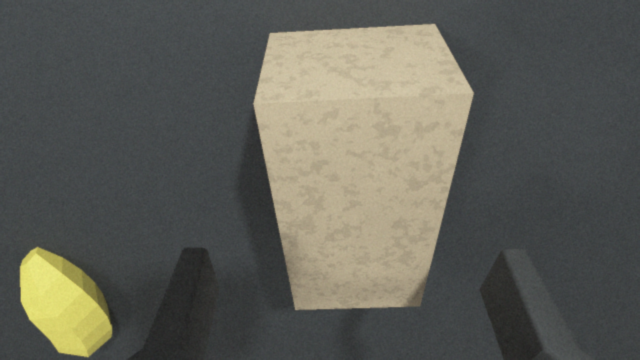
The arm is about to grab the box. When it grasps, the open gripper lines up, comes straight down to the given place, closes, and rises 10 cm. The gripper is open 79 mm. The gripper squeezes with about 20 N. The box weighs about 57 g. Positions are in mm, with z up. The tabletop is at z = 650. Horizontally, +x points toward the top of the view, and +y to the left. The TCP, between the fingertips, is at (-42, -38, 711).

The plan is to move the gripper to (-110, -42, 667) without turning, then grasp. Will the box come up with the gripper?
No.

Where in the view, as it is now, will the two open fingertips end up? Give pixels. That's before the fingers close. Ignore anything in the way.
(267, 271) and (427, 271)
